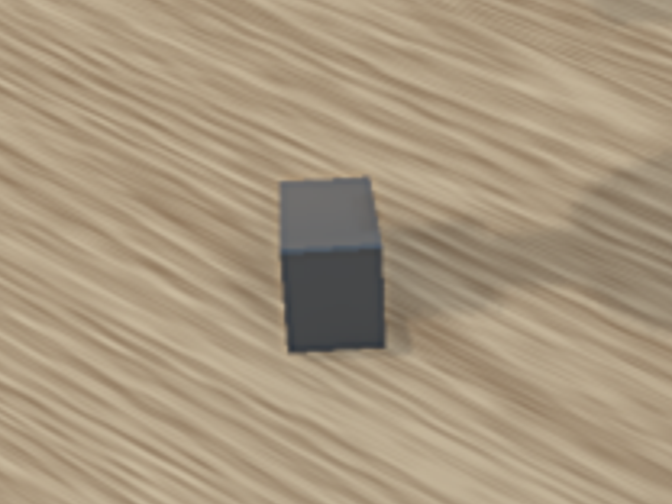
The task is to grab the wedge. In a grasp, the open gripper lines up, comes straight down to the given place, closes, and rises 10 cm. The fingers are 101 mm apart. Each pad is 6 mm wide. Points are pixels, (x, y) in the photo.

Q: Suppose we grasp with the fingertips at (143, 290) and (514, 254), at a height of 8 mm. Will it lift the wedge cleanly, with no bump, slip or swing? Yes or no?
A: Yes
